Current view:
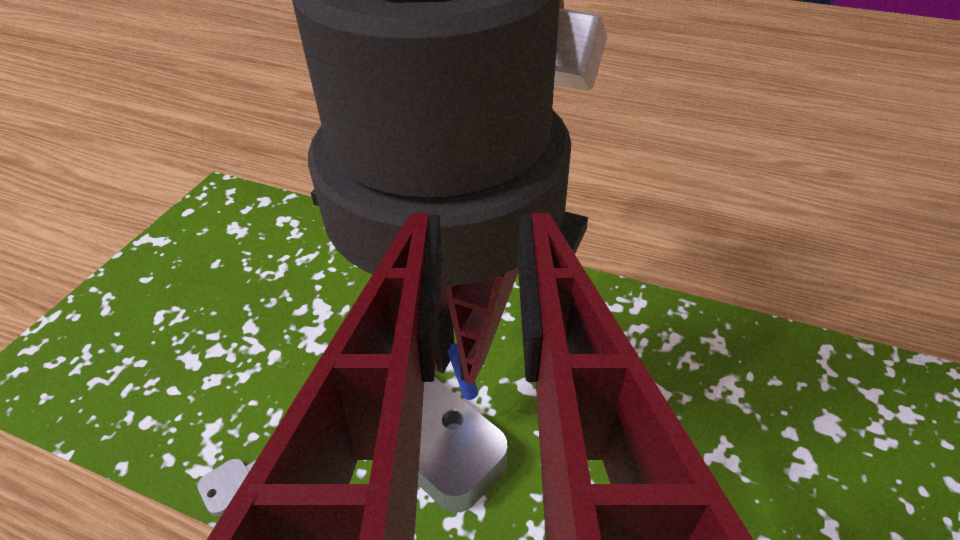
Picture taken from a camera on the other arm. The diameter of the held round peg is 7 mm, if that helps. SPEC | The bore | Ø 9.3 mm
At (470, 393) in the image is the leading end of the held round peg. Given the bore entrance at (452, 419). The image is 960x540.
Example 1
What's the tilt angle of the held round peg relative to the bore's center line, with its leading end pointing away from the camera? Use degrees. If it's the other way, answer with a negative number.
-5
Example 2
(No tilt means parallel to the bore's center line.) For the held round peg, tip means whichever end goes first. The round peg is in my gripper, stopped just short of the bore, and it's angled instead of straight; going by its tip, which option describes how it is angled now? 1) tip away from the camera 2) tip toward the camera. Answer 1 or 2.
2
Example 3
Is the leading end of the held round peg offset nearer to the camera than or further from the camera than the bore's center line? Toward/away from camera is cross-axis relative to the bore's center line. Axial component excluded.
Further
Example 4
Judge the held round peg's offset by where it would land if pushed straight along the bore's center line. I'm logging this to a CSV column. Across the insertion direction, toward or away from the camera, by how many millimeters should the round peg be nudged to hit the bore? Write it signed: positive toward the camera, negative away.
6.1
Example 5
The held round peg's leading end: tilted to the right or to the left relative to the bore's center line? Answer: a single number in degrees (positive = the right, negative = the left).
10
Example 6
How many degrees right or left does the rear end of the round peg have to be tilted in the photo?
10° right.
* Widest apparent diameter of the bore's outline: 21 px
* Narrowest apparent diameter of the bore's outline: 18 px
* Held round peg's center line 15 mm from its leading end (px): (463, 372)
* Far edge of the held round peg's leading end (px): (470, 387)
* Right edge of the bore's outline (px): (462, 418)
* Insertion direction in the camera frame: [0.02, 0.71, 0.71]
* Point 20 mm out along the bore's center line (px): (449, 393)
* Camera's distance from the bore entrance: 28.3 cm
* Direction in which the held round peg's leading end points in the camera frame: [0.20, 0.74, 0.65]
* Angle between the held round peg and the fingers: 11 degrees
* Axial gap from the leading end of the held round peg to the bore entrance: 9.7 mm
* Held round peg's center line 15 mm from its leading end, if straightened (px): (469, 373)
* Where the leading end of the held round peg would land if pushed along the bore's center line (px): (471, 405)
